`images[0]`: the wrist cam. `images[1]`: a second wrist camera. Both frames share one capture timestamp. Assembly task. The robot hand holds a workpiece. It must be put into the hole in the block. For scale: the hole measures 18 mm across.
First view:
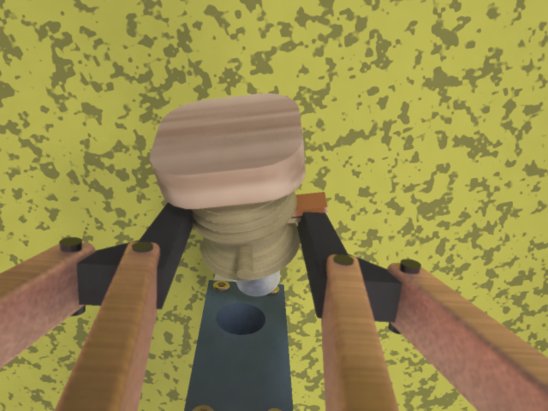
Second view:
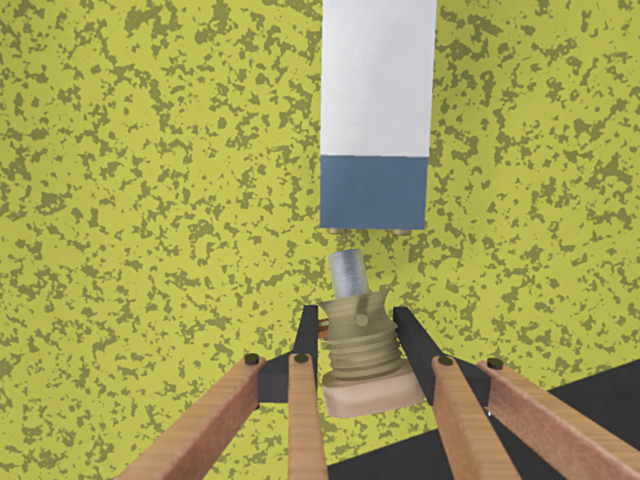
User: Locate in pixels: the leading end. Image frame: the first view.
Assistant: [258, 279]

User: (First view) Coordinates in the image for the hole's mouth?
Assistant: [240, 318]

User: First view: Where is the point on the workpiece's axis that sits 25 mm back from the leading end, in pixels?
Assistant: [248, 229]

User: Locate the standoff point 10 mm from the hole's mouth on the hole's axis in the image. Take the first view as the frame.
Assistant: [242, 295]

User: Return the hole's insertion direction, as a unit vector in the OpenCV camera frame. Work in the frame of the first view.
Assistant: [-0.09, 0.91, 0.40]

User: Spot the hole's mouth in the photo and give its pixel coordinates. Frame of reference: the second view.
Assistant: [357, 221]

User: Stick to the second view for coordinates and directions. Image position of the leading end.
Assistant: [343, 252]

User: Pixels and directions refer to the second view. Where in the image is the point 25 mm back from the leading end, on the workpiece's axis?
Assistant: [355, 307]

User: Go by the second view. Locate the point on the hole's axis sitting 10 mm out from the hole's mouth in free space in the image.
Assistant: [356, 244]

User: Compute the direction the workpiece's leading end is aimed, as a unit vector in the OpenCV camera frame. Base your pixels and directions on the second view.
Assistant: [-0.18, -0.97, 0.18]

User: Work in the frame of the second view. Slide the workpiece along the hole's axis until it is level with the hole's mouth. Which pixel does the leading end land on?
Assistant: [344, 220]

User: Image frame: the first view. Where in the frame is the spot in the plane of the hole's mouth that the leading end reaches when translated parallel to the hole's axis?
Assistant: [255, 312]

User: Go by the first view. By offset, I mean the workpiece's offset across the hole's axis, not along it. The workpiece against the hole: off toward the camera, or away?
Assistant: away

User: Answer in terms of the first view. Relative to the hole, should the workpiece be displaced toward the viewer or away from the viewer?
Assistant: Toward the viewer

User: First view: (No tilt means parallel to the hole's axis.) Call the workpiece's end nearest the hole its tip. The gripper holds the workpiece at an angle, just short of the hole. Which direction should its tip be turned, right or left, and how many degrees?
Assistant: Left, 11 degrees

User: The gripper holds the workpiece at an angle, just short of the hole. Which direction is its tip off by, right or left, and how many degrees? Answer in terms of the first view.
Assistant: Right, 11 degrees

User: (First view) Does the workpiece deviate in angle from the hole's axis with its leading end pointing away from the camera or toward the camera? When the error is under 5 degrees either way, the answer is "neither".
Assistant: Away

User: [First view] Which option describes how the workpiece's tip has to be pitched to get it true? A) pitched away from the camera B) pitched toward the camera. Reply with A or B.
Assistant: B

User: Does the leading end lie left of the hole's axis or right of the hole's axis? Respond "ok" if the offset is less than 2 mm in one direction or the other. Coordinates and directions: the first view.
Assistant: Right
